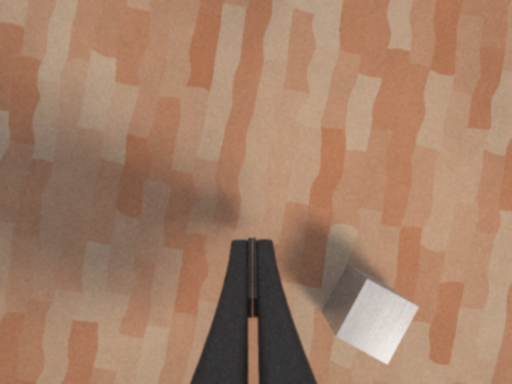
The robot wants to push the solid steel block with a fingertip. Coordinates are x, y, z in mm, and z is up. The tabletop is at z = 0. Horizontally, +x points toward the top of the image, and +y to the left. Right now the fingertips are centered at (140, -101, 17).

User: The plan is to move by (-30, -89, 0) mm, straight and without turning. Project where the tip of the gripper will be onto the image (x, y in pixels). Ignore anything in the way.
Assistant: (461, 316)

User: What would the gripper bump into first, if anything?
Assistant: The solid steel block

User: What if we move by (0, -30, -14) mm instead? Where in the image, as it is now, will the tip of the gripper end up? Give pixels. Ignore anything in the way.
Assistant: (315, 241)

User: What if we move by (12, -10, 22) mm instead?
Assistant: (281, 224)

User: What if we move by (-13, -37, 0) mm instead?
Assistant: (340, 277)

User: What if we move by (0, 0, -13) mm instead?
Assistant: (252, 242)
